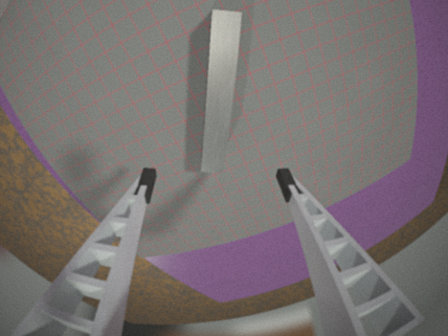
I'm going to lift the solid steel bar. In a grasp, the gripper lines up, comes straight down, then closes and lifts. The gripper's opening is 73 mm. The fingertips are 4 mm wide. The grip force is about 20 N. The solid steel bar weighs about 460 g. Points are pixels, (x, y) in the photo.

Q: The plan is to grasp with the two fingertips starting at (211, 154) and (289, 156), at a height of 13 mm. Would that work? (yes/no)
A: no
